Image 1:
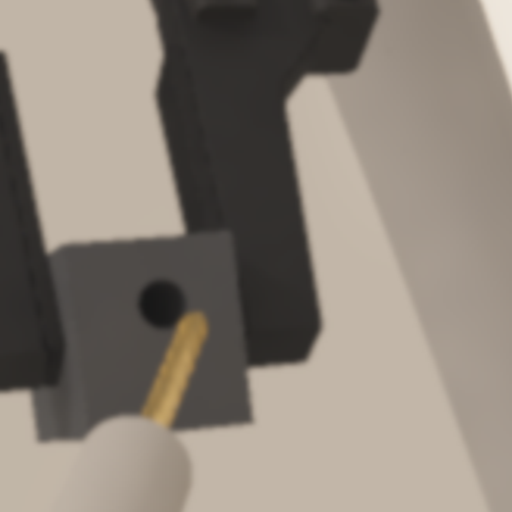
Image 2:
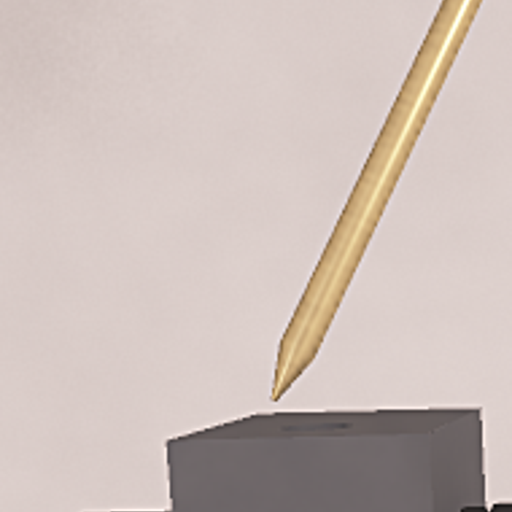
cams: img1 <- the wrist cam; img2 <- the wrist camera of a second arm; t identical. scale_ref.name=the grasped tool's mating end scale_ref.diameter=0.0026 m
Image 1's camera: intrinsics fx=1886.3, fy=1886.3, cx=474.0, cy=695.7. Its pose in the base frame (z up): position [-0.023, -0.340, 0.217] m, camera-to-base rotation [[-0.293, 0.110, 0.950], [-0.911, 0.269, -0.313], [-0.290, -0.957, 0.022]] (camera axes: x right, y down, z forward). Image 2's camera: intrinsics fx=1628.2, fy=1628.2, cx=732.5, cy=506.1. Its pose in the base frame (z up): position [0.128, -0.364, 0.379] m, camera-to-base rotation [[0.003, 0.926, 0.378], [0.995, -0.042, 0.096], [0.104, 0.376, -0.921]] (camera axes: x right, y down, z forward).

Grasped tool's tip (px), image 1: (199, 313)
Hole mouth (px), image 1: (162, 304)
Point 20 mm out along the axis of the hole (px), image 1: (206, 289)
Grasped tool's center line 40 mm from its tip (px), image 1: (134, 472)
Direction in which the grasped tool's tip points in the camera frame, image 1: [0.01, -0.51, 0.86]
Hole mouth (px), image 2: (316, 427)
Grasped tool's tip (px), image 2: (273, 400)
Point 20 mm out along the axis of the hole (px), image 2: (297, 134)
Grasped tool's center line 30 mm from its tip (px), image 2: (443, 41)
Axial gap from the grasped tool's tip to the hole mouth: 1.8 mm
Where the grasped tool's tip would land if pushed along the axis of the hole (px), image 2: (275, 426)
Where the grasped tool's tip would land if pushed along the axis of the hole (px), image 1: (195, 314)

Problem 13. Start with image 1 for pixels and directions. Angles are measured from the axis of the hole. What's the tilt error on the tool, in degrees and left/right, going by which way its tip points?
20° right

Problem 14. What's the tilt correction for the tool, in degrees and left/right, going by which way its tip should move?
20° left

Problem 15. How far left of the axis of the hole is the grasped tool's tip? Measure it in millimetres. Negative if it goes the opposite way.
-3.4

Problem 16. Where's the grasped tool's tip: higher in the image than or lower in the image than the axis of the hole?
Lower

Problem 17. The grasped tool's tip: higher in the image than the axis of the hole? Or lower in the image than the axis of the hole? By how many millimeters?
Lower, 0.9 mm

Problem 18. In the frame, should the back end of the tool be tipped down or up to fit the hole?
up

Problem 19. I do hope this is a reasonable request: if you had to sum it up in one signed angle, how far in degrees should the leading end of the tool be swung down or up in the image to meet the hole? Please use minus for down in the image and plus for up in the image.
-23°
